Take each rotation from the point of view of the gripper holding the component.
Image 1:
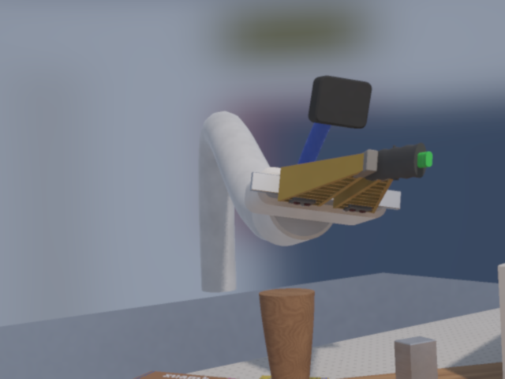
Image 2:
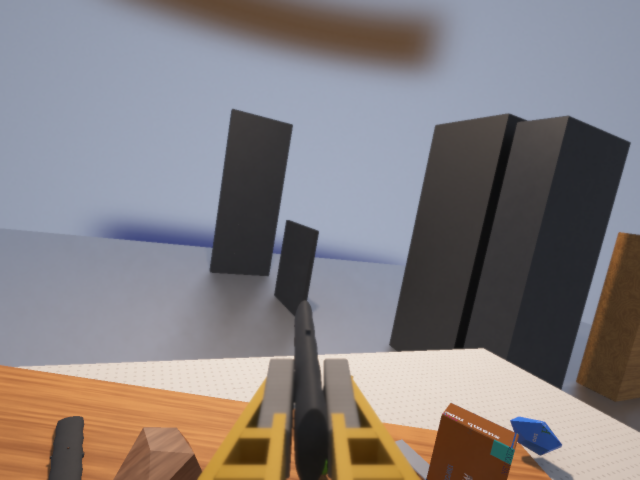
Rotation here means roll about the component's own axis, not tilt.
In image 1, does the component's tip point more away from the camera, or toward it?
toward
